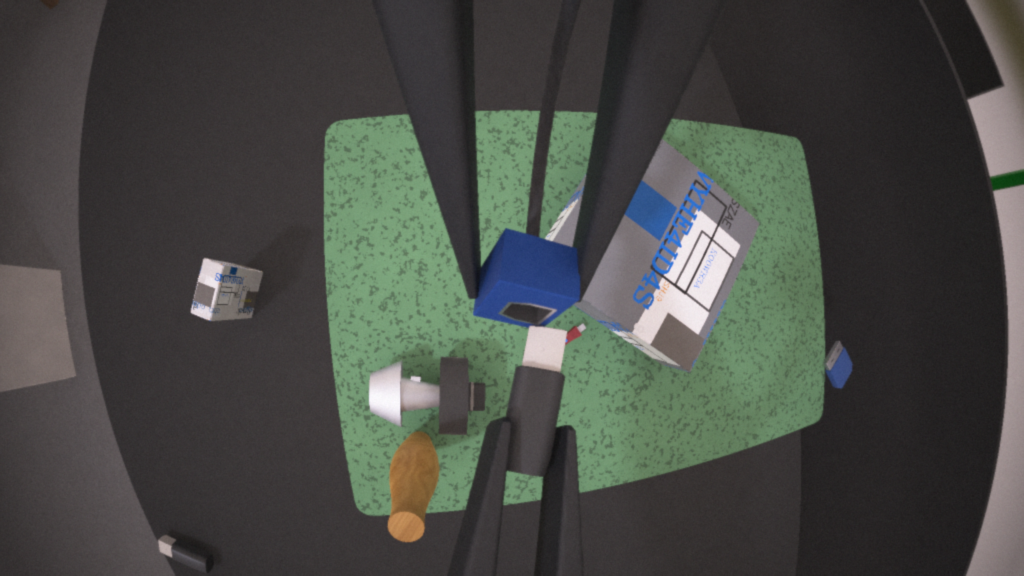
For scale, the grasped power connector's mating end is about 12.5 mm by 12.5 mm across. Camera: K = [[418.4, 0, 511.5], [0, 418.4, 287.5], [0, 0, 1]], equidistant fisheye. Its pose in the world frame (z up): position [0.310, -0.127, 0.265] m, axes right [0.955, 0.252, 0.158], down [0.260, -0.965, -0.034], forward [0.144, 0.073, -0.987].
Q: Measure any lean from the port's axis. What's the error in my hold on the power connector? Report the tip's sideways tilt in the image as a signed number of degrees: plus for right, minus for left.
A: 6°
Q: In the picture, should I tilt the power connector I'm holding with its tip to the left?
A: Yes
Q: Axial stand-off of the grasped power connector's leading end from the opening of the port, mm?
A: 1.2 mm
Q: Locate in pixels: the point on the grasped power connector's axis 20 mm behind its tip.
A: (537, 389)
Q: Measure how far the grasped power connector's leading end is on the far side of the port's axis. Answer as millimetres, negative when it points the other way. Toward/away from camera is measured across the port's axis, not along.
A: 12.5
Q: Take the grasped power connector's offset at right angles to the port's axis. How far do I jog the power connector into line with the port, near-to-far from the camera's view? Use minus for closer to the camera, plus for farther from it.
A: -12.5 mm
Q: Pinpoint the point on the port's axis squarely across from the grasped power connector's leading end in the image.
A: (525, 316)
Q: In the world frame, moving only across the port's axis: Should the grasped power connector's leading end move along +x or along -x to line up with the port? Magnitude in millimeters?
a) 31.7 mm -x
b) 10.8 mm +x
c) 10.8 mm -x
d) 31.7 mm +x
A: c
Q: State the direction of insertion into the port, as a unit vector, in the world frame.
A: [-0.08, 0.92, -0.39]
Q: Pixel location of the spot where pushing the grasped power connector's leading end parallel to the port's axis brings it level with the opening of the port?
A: (548, 329)
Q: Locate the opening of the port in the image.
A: (525, 313)
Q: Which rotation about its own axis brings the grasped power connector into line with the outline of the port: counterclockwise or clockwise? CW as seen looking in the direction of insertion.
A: clockwise
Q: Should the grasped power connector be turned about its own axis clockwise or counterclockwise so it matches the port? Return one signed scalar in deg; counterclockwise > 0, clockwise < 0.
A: -23
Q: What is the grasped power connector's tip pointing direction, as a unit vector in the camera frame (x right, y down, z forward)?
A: [0.20, -0.92, 0.35]
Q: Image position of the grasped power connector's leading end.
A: (548, 332)
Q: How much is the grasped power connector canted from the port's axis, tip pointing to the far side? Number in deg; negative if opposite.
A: -6
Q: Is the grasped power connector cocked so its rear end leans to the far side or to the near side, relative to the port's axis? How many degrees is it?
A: 6° to the far side
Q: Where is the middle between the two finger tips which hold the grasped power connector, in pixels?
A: (530, 423)
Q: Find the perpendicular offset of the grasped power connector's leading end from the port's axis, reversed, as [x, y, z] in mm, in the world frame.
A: [-10.8, 3.1, 9.4]
